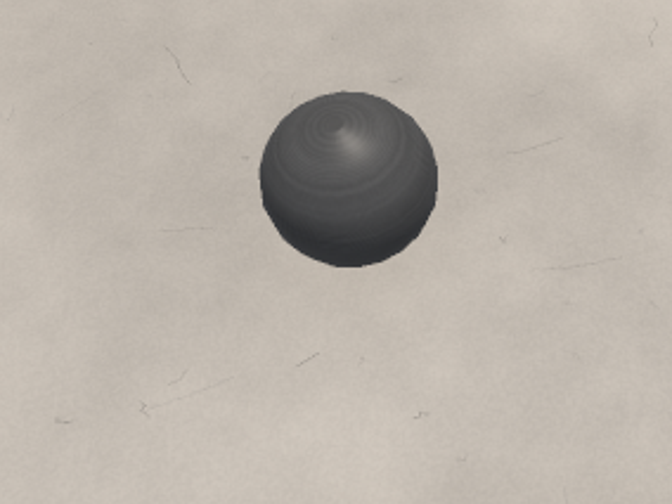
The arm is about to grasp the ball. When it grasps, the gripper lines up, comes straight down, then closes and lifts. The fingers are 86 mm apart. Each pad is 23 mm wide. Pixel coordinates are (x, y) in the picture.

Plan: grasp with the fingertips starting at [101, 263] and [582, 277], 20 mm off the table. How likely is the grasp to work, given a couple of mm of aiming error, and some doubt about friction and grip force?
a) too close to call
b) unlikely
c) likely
a
